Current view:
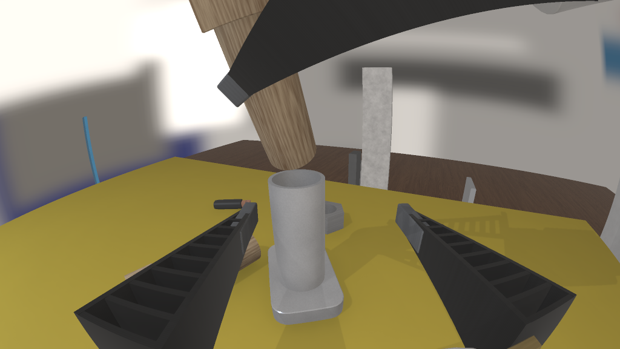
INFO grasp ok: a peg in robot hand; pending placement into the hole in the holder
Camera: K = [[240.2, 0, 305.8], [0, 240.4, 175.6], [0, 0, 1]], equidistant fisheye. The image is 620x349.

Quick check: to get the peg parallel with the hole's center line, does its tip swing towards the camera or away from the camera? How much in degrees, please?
Towards, 30°
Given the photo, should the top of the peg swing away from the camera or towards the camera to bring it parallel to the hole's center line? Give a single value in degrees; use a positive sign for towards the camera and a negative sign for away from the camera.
-30
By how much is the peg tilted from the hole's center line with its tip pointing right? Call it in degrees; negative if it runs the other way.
12
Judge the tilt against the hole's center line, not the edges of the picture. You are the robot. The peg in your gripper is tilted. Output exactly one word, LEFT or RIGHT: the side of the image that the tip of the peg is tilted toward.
RIGHT
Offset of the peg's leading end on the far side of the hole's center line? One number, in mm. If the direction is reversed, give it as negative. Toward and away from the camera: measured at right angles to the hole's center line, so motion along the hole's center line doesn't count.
5.8
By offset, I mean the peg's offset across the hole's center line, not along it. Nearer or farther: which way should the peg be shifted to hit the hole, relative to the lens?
Nearer
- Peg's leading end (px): [292, 151]
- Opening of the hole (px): [296, 177]
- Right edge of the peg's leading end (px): [316, 147]
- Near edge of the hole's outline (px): [297, 187]
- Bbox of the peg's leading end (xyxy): [269, 135, 316, 170]
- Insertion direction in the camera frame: [0.03, 0.94, 0.33]
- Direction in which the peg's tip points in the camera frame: [0.20, 0.63, 0.75]
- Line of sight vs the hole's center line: 70°
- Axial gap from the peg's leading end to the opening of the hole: 15.3 mm
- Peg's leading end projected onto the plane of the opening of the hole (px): [293, 175]
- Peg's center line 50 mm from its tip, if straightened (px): [288, 70]
